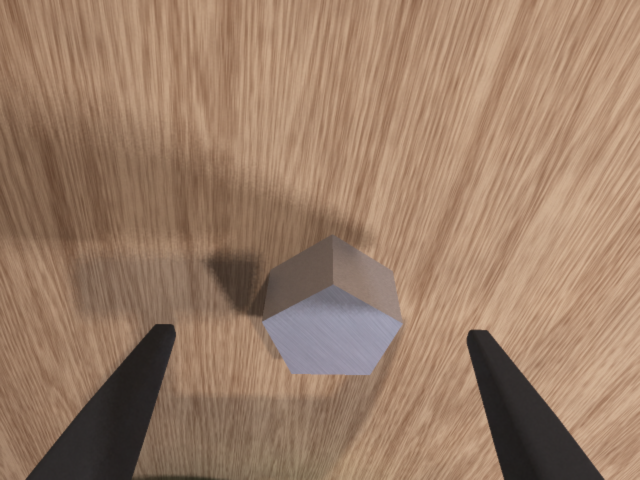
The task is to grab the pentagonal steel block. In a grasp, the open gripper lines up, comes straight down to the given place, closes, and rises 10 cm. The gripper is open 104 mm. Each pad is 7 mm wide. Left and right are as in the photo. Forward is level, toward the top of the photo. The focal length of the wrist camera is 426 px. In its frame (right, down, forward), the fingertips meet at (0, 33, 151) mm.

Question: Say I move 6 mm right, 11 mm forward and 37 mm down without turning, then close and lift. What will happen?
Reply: A finger catches its edge, and pushes it aside.
